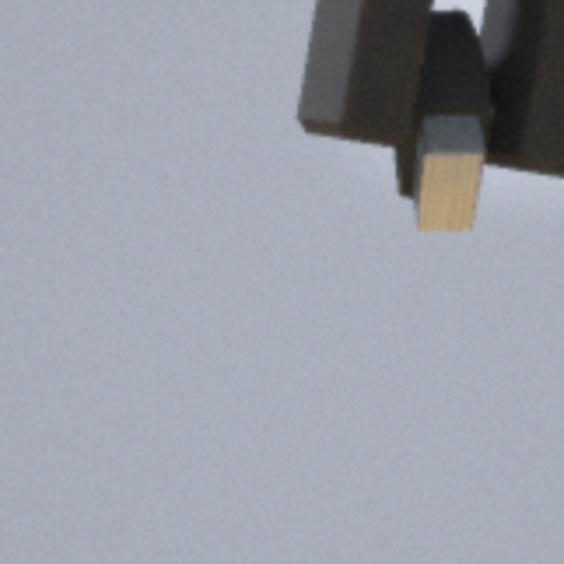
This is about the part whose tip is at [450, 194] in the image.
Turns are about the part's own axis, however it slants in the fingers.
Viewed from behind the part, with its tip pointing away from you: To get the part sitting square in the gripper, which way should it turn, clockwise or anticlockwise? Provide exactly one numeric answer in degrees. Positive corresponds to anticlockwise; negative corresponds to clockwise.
18
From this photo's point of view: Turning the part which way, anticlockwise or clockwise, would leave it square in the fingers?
Clockwise
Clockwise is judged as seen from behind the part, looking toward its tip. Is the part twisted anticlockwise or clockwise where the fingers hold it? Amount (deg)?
18° clockwise
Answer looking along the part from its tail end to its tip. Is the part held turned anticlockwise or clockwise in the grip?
Clockwise
